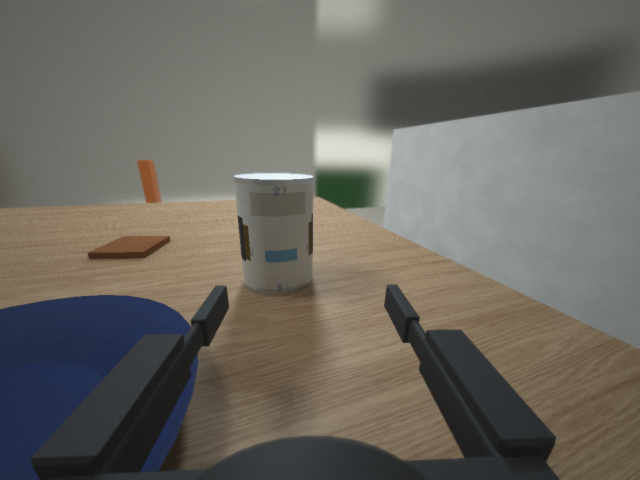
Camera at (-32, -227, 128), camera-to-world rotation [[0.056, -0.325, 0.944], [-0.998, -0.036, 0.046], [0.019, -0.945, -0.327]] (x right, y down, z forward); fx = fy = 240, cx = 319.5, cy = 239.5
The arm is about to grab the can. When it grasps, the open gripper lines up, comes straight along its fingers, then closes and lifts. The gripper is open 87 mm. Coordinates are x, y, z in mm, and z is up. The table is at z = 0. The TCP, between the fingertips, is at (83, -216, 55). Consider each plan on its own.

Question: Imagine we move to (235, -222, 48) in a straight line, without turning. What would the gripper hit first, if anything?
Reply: The can

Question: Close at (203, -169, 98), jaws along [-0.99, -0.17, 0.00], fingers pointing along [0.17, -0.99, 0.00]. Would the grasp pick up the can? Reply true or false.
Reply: true
